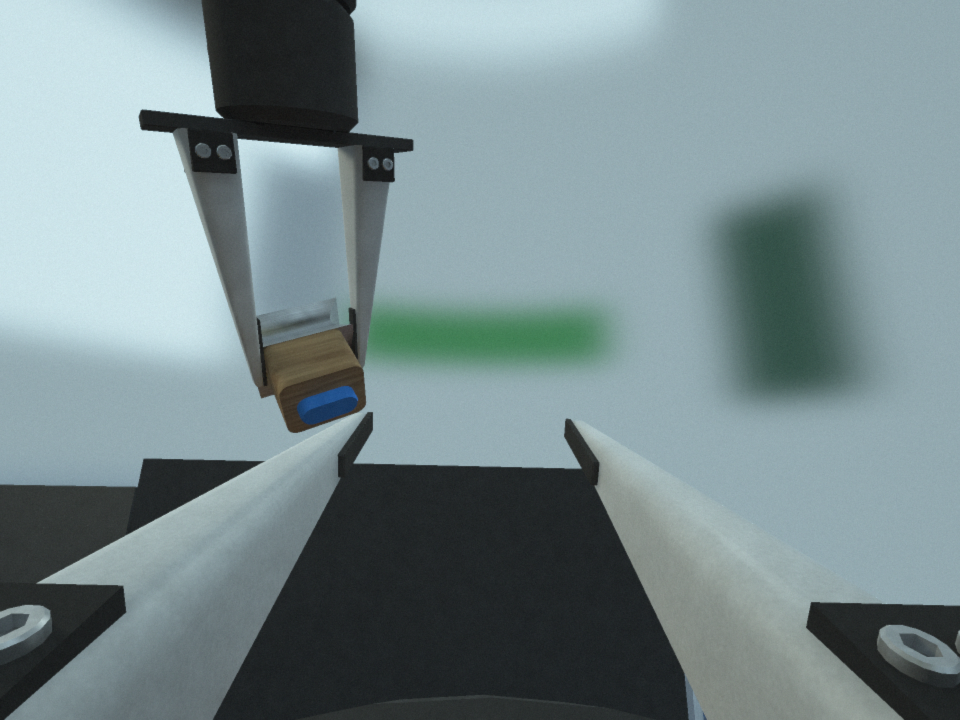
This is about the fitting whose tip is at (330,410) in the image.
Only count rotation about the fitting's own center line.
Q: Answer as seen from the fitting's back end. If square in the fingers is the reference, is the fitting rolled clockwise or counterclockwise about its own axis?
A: clockwise

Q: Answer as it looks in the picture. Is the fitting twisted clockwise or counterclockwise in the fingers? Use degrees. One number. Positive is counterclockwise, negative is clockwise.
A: 10
